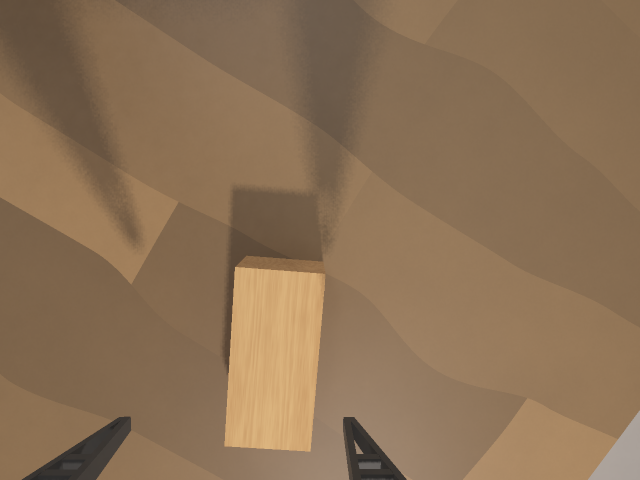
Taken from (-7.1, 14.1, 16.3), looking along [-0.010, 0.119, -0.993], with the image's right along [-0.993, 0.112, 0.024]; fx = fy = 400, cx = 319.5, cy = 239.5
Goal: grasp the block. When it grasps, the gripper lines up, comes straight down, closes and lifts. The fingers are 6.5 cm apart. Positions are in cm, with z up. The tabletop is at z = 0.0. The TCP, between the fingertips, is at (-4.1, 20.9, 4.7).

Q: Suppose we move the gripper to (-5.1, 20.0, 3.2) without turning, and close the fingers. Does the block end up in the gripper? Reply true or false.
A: false

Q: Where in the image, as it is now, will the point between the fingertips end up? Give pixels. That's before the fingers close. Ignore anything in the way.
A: (269, 372)

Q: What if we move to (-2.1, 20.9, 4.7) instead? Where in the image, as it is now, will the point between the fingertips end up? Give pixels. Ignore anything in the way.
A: (172, 431)

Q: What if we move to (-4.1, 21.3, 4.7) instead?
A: (239, 436)

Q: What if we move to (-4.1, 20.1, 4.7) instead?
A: (232, 399)
